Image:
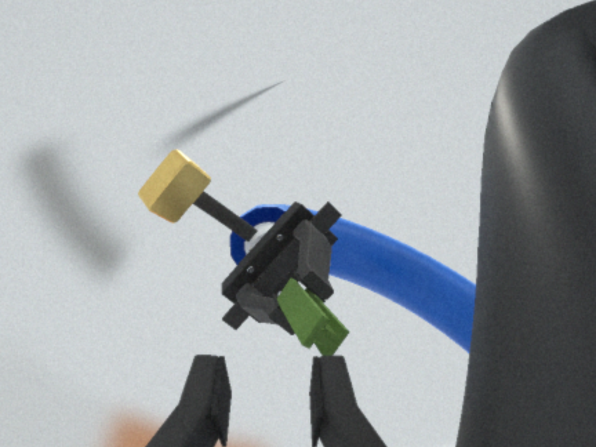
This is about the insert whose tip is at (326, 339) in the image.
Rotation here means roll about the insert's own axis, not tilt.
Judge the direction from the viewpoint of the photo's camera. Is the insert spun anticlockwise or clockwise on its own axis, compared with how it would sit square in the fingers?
Anticlockwise

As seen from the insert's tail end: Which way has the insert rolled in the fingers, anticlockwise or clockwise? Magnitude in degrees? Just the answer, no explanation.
Clockwise, 8°
